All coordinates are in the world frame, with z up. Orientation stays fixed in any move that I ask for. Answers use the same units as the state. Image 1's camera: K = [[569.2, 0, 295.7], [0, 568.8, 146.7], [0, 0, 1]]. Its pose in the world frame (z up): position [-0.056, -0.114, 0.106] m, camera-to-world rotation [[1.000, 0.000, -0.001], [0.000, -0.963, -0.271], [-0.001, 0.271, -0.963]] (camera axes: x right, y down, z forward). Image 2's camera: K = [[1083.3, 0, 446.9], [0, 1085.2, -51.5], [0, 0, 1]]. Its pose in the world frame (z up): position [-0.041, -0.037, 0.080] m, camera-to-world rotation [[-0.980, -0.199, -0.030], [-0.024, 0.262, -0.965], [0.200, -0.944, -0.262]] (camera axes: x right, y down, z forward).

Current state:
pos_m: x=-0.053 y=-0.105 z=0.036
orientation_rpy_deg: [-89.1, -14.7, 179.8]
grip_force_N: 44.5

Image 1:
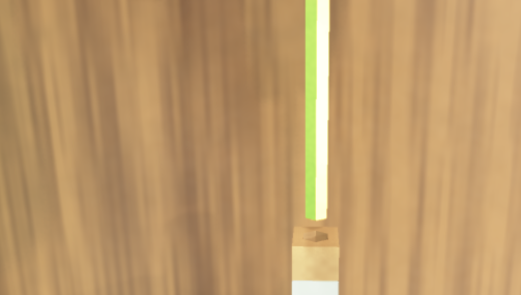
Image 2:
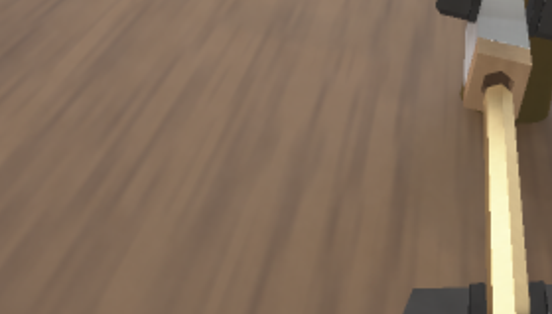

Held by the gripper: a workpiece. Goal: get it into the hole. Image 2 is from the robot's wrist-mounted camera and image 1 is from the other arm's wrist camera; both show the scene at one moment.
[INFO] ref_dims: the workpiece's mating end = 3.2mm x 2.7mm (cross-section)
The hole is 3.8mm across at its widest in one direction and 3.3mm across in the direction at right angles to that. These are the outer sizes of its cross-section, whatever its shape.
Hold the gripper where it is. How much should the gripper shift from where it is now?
x=0.000 y=0.000 z=0.000
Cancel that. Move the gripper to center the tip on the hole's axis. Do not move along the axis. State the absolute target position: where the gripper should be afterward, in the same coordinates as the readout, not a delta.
x=-0.053 y=-0.105 z=0.036
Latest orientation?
[-89.1, -14.7, 179.8]
